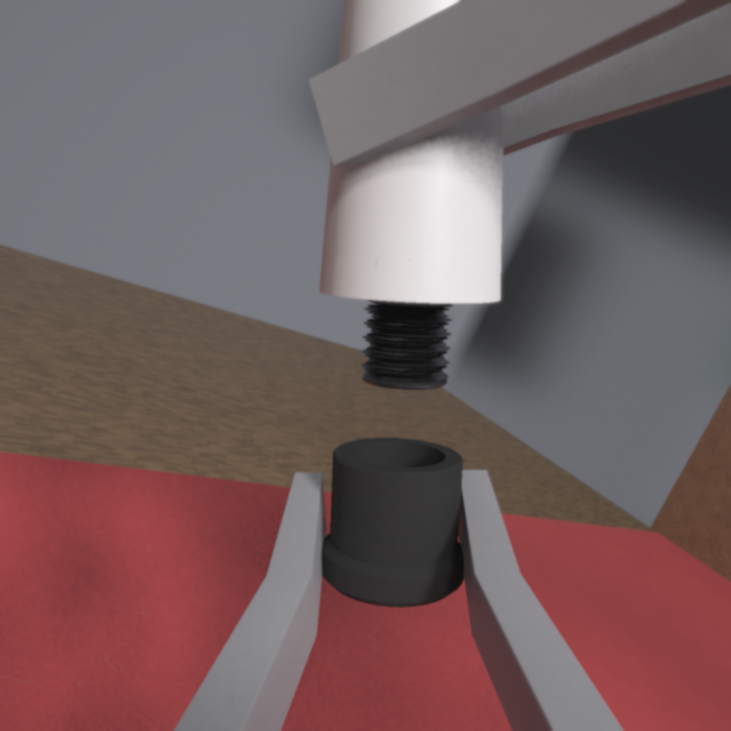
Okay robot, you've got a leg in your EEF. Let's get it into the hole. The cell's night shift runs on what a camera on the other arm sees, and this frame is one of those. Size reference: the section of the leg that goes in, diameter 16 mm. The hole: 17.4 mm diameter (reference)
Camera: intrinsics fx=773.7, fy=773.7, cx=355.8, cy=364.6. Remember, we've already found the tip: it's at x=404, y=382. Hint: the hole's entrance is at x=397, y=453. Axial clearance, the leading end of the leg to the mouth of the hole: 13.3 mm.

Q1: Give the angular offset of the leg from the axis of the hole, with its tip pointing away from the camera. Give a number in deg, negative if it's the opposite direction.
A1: 0

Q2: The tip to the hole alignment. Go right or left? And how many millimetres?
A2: Left, 1 mm
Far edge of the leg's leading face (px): x=404, y=375
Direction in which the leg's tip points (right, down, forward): [-0.04, 0.99, 0.16]
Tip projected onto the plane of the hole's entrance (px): x=400, y=453
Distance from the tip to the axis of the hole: 1 mm
